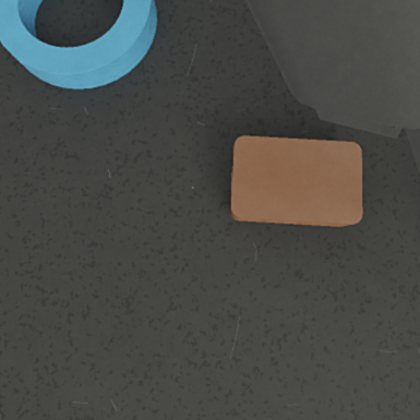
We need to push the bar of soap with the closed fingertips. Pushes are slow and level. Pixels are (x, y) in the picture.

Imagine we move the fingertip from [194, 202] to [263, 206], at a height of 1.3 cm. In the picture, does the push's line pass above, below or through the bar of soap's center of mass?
Below it

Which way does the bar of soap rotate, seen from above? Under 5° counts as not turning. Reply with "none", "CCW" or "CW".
CCW
